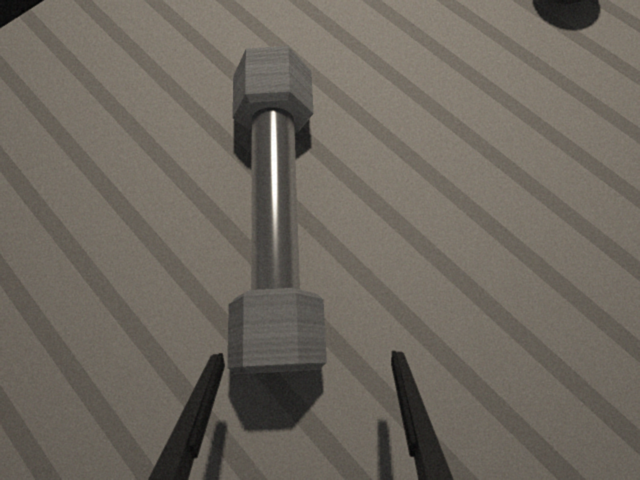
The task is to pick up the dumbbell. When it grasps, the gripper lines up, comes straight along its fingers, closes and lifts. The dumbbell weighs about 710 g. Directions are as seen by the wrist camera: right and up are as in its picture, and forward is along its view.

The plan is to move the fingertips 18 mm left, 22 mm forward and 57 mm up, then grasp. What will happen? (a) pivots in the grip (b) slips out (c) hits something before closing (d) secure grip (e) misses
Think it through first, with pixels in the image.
Open fingertips: [197, 225] and [344, 222]
Their height above the table: 37 mm
Way in: clear.
Between the pads: nothing. They close 4 mm to the side of it.
Answer: e

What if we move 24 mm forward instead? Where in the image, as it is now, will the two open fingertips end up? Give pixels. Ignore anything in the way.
[236, 344] and [382, 341]

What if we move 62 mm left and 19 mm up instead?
[76, 313] and [242, 310]

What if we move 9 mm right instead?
[245, 359] and [412, 356]
